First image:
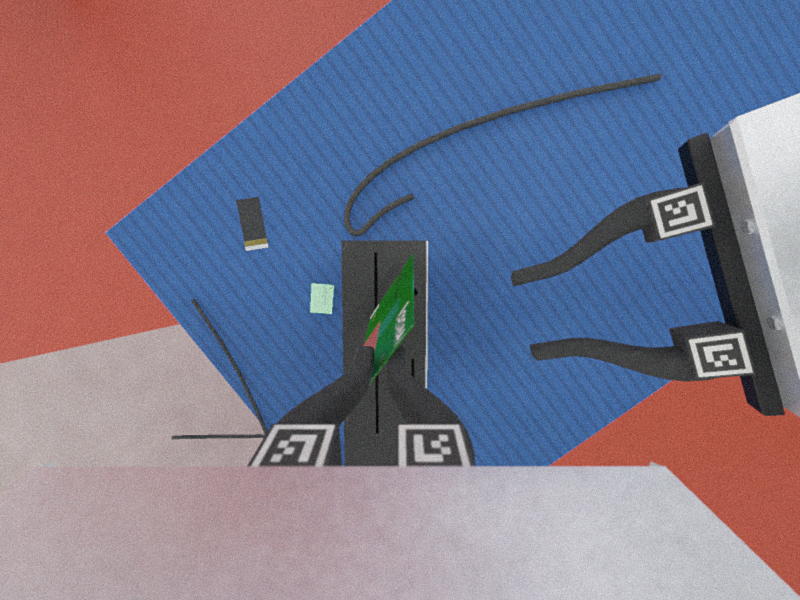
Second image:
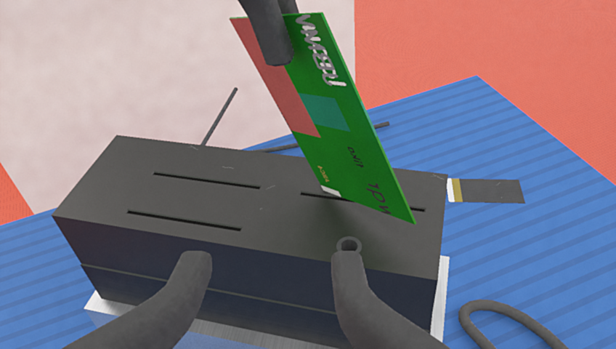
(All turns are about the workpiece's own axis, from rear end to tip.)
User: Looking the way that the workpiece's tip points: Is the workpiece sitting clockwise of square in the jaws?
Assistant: yes

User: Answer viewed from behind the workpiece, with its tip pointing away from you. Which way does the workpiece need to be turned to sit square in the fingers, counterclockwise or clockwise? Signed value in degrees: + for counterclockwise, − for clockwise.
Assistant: 32

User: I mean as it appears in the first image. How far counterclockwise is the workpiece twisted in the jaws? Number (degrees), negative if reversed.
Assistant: -32
